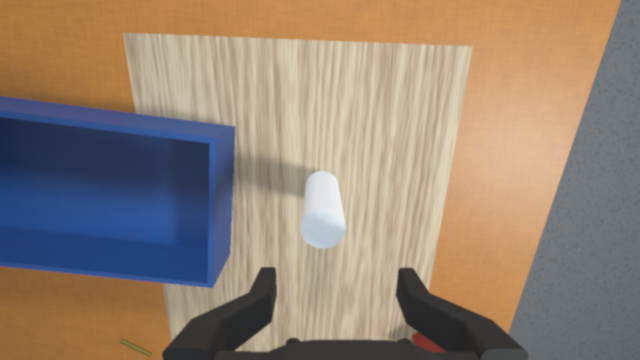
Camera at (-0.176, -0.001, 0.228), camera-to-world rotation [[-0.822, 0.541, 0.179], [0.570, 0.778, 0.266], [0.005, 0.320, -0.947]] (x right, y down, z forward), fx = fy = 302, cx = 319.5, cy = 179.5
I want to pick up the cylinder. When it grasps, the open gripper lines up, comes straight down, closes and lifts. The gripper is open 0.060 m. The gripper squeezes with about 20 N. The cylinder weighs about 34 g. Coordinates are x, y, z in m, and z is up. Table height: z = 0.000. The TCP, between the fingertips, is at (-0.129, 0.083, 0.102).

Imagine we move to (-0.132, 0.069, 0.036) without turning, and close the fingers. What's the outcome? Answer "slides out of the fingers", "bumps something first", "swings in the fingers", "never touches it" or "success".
success

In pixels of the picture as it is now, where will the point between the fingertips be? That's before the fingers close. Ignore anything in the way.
(323, 205)

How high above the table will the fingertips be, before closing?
0.036 m

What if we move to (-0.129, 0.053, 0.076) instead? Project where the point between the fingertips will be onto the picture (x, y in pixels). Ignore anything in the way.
(304, 215)

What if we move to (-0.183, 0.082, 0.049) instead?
(402, 186)

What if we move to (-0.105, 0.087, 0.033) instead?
(307, 241)

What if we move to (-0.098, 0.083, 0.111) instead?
(285, 324)
